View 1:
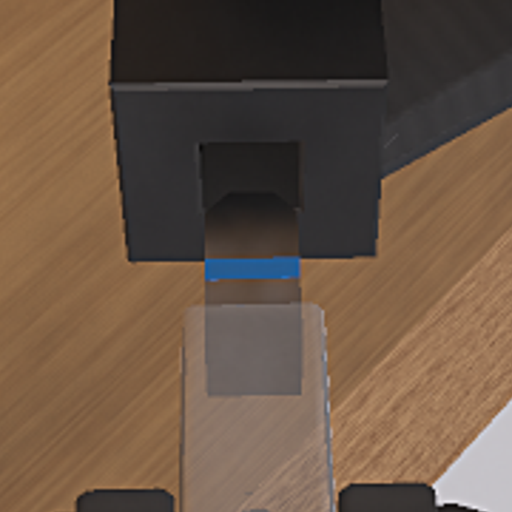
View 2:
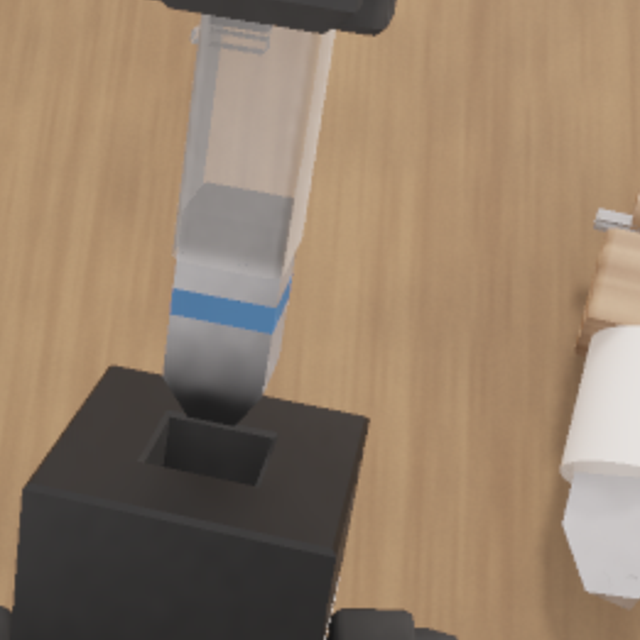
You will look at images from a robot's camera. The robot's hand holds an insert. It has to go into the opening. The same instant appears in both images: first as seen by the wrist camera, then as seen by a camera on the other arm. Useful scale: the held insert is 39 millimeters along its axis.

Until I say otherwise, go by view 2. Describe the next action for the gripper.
It's lined up and straight, so slide it straight in.
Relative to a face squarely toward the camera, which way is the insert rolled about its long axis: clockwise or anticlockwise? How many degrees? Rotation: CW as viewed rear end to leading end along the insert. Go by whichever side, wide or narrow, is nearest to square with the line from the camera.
Clockwise, 8°
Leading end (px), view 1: (251, 206)
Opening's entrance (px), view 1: (250, 179)
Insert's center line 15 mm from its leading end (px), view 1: (253, 357)
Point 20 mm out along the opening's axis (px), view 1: (254, 380)
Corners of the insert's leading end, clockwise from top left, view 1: (229, 192), (272, 191), (272, 219), (230, 220)
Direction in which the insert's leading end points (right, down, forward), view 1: [-0.03, -0.73, 0.69]
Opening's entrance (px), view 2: (210, 446)
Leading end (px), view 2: (215, 411)
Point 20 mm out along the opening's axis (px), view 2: (247, 188)
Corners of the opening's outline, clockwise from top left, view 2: (170, 412), (274, 434), (255, 483), (143, 460)
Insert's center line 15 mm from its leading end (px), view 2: (243, 217)
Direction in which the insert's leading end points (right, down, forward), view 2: [-0.13, 0.90, 0.41]
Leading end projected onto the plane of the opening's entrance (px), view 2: (210, 446)
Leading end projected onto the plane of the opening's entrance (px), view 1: (250, 179)
